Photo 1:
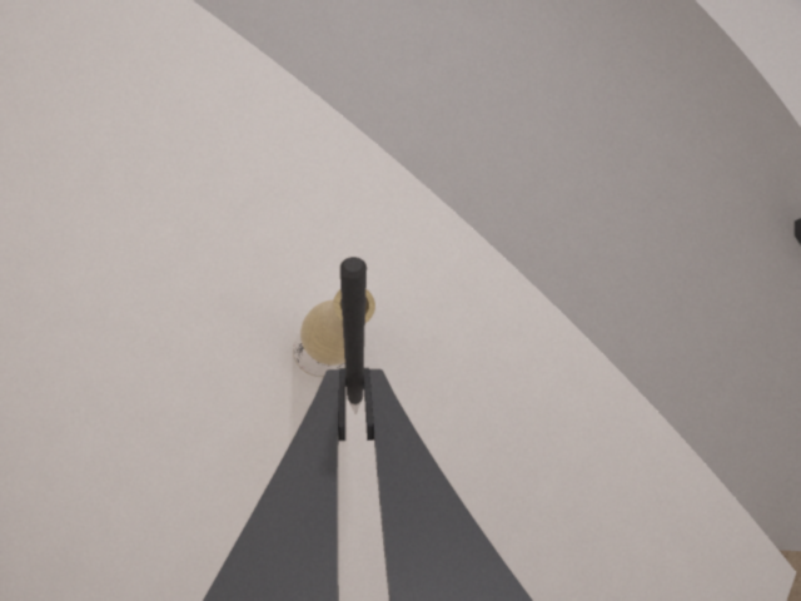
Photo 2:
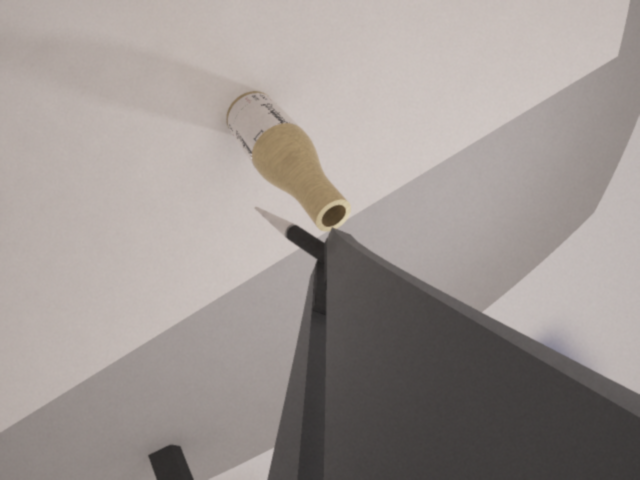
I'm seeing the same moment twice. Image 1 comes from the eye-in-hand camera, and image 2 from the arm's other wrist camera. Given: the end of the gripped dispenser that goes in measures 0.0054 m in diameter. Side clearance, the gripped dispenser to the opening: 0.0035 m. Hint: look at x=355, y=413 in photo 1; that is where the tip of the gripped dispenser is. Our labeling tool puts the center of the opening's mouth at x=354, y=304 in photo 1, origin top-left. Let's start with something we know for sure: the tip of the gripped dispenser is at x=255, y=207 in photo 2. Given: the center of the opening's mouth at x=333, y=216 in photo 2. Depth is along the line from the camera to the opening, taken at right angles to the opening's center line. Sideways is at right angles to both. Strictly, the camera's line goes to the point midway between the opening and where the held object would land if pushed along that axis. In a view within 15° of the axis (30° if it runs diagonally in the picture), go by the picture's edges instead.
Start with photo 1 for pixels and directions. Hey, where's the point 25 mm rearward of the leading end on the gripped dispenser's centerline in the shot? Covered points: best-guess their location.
x=354, y=389
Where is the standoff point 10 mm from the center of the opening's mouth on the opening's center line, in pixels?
x=360, y=297
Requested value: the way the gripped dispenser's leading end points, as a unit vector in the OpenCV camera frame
[-0.09, 0.54, 0.84]
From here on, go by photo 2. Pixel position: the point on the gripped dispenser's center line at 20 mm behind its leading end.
x=296, y=235
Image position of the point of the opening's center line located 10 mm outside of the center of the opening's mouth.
x=345, y=230
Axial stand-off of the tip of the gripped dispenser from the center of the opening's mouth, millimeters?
6.7 mm
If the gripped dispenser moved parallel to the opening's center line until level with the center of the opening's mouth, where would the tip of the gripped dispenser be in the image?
x=249, y=196
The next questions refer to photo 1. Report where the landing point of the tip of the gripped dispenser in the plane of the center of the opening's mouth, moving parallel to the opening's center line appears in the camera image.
x=351, y=413
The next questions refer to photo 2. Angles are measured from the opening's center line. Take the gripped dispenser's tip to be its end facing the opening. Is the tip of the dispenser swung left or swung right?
It's swung left.
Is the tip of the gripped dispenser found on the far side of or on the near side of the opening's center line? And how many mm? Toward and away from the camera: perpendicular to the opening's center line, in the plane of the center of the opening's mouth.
38.8 mm to the near side
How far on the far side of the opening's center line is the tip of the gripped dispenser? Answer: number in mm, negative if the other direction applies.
-38.8
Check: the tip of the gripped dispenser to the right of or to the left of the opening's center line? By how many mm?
22.7 mm left
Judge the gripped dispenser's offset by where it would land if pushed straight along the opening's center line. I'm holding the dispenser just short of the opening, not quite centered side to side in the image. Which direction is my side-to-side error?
Leftward.
